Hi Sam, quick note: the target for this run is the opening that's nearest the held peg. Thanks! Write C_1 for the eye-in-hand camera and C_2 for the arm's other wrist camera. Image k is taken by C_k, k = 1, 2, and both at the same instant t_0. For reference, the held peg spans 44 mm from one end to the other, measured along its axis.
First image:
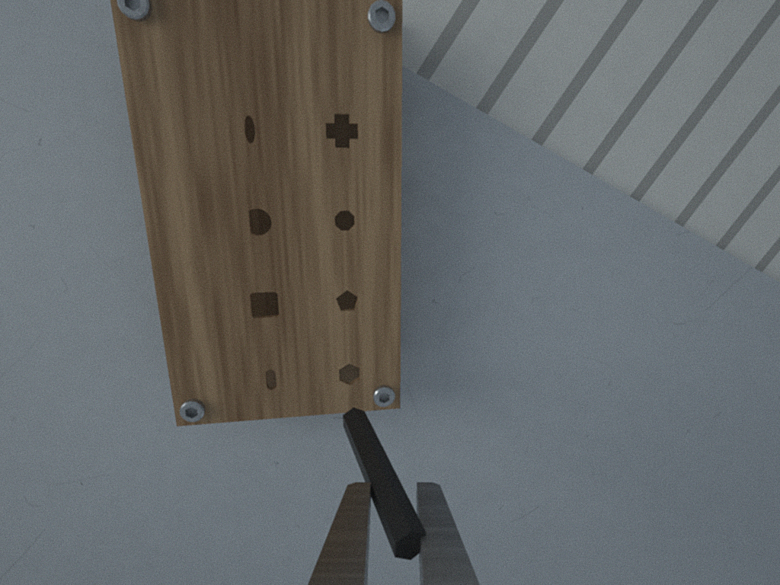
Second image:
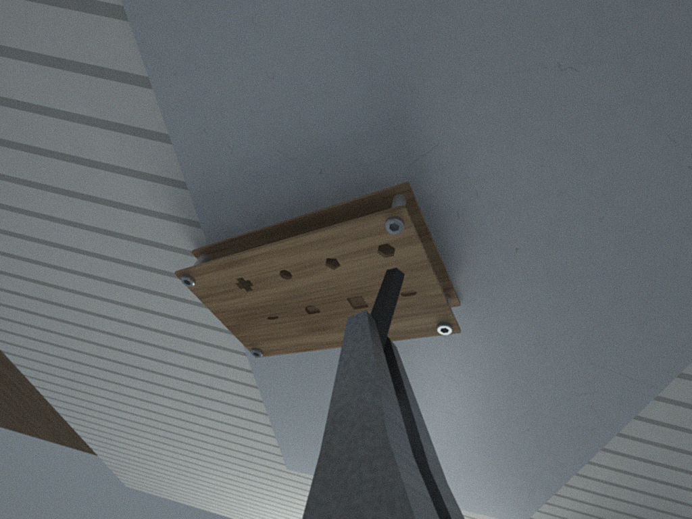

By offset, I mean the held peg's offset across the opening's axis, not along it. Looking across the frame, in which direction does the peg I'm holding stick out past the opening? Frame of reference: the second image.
To the right.

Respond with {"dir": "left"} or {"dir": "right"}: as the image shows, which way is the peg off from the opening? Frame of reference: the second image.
{"dir": "right"}

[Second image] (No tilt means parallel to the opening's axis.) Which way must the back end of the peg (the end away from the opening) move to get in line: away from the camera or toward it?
Away from the camera

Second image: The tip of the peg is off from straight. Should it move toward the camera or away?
toward

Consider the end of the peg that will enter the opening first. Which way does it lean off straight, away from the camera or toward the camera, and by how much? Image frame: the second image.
Away from the camera, 9.3°

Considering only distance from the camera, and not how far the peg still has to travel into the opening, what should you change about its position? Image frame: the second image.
Move it farther from the camera

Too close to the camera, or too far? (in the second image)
Too close.

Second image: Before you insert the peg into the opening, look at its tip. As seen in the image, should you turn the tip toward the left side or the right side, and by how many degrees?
The left side, 4.9 degrees

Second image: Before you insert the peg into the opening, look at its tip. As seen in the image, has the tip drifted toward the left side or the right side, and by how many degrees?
The right side, 4.9 degrees

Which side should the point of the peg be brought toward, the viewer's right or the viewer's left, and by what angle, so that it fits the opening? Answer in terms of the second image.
The viewer's left, 4.9°
